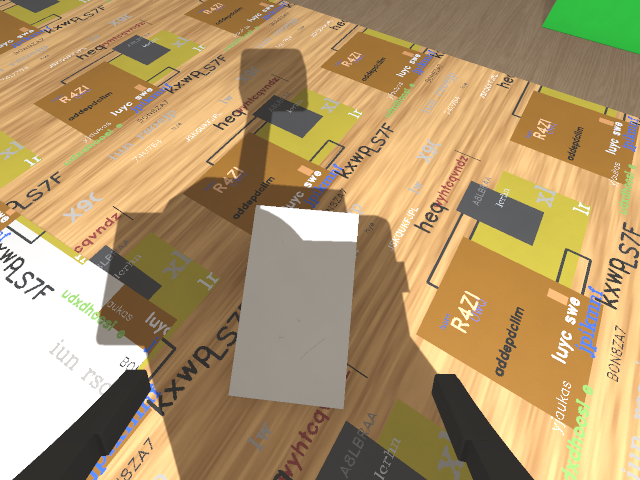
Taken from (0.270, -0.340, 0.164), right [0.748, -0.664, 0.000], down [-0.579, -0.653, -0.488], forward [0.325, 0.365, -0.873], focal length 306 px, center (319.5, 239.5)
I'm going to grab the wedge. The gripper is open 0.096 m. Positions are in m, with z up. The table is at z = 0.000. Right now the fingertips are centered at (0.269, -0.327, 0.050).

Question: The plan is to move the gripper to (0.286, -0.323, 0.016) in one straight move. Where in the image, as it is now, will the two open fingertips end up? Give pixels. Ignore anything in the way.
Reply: (215, 352) and (424, 354)

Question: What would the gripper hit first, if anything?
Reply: Nothing

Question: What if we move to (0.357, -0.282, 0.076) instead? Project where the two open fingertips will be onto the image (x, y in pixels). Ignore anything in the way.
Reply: (267, 128) and (499, 130)

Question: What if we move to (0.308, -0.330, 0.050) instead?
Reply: (249, 311) and (504, 314)

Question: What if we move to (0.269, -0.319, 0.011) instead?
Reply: (181, 371) and (390, 374)

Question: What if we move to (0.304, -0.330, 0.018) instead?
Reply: (255, 337) and (462, 339)
